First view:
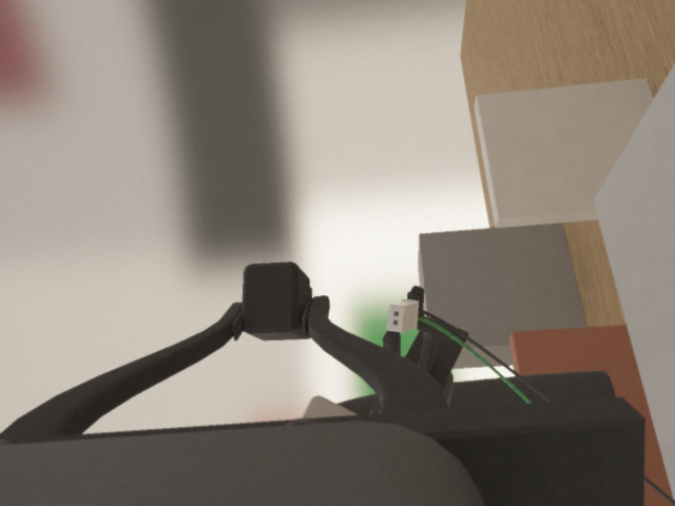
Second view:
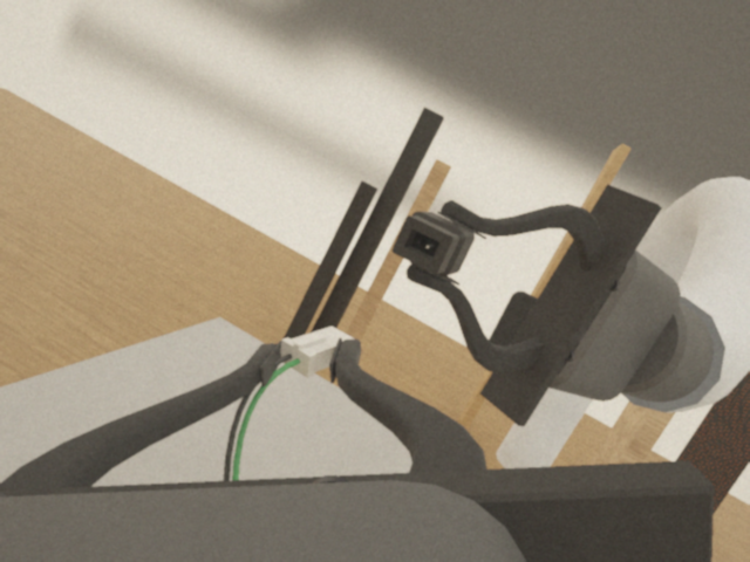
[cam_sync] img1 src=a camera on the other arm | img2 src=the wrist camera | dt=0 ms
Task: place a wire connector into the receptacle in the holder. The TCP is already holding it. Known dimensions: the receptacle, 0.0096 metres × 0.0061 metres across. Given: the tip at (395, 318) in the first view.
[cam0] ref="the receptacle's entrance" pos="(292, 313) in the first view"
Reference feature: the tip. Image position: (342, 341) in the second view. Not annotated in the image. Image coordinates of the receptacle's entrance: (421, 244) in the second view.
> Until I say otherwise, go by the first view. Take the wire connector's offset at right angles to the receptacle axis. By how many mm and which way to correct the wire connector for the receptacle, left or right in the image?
29.1 mm left
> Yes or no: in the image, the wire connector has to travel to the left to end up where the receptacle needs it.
Yes
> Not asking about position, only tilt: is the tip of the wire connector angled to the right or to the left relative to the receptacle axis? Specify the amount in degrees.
13° left
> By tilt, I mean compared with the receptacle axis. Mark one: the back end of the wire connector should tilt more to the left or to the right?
left
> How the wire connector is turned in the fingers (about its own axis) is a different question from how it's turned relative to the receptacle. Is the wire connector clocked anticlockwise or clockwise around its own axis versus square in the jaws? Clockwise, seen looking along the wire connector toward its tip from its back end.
Clockwise
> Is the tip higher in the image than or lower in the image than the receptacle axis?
Higher
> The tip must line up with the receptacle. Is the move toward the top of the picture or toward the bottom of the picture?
Down
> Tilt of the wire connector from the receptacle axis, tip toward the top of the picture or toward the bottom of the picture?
Down
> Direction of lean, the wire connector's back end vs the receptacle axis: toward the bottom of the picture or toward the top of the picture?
Up
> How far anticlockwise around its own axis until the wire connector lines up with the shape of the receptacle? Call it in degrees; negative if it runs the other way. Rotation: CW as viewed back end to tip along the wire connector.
-10
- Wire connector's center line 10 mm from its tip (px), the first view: (404, 315)
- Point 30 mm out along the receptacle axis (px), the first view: (314, 329)
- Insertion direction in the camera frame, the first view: [-0.18, -0.29, -0.94]
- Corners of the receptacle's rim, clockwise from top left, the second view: (412, 228), (440, 242), (431, 261), (403, 247)
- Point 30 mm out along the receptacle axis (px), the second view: (386, 248)
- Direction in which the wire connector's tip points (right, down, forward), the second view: [0.65, -0.17, 0.74]
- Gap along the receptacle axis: 25.7 mm
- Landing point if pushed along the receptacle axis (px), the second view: (377, 326)
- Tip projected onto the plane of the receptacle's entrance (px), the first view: (388, 302)
